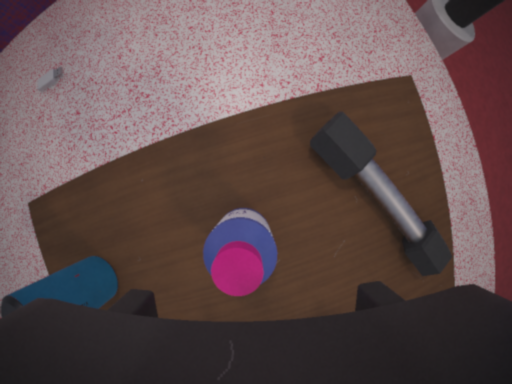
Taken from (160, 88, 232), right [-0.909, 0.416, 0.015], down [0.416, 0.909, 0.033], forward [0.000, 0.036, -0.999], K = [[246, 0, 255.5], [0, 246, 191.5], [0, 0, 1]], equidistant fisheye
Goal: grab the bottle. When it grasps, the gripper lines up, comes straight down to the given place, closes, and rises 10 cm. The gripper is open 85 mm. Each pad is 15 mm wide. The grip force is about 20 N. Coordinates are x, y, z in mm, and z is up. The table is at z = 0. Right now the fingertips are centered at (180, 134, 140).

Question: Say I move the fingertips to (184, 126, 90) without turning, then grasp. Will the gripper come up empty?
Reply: No.

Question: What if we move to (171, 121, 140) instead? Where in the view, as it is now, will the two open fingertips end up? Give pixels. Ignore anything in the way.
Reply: (158, 272) and (363, 264)

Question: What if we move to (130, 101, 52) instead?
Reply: (239, 184) and (350, 181)
